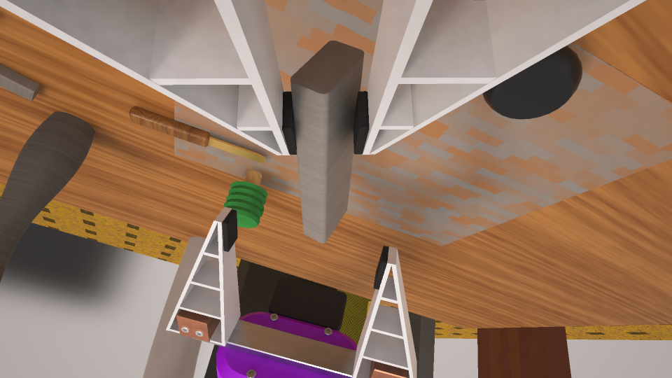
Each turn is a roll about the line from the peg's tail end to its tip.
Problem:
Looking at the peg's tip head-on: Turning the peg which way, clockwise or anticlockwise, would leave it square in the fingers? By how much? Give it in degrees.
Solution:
31° clockwise
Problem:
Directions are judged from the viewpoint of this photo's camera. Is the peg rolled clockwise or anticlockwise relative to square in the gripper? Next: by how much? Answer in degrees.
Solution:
31° clockwise
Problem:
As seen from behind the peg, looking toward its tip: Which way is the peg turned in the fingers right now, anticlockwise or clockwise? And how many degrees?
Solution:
31° clockwise
